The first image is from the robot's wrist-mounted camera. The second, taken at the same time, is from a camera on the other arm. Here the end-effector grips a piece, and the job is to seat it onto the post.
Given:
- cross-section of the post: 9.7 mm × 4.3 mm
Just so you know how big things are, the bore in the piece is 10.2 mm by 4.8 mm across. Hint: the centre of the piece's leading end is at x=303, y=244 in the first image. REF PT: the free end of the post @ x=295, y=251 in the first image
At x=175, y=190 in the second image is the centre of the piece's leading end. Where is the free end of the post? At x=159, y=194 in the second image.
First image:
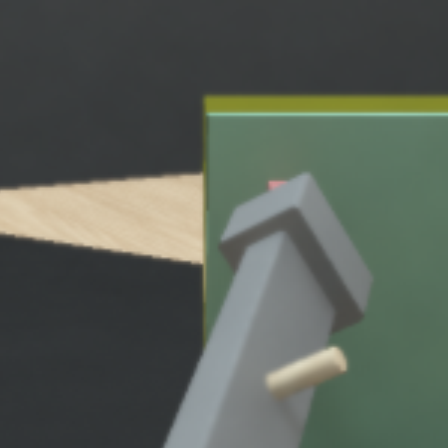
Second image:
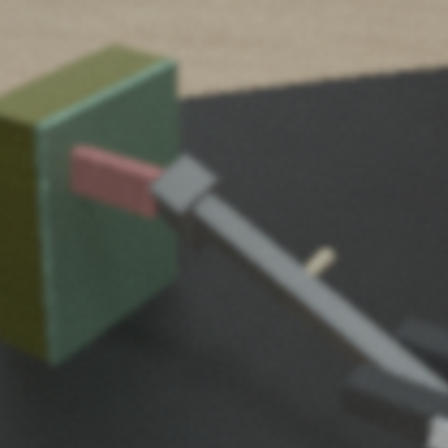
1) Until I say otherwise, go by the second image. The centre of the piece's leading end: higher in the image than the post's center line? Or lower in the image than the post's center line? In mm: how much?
Higher, 2 mm

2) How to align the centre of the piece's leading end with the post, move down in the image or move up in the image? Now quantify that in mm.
Down, 2 mm

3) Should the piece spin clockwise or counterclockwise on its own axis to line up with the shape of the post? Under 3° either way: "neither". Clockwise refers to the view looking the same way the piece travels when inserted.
Clockwise

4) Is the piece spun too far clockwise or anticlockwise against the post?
anticlockwise

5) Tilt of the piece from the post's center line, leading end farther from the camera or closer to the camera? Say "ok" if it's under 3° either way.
Farther

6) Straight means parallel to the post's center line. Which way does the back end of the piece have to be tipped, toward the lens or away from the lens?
Away from the lens

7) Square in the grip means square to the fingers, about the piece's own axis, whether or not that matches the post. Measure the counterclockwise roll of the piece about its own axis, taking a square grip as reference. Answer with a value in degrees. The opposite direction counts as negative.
33

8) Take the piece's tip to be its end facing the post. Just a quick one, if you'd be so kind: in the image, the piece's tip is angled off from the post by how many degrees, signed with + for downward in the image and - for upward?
-18°

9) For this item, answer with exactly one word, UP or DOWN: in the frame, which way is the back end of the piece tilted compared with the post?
DOWN
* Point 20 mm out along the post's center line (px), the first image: x=309, y=290
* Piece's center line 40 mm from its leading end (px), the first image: x=245, y=415
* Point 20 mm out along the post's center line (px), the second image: x=237, y=219
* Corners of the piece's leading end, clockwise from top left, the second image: x=147, y=186, x=185, y=152, x=202, y=194, x=166, y=227
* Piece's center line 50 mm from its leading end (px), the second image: x=342, y=327
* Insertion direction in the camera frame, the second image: [-0.84, -0.33, 0.44]
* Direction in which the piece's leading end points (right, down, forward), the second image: [-0.67, -0.60, 0.44]
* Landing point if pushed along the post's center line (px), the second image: x=161, y=186
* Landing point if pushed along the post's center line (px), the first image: x=301, y=238

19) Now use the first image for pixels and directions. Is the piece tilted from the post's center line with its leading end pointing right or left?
Right

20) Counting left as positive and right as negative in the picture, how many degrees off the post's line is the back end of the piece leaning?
13°
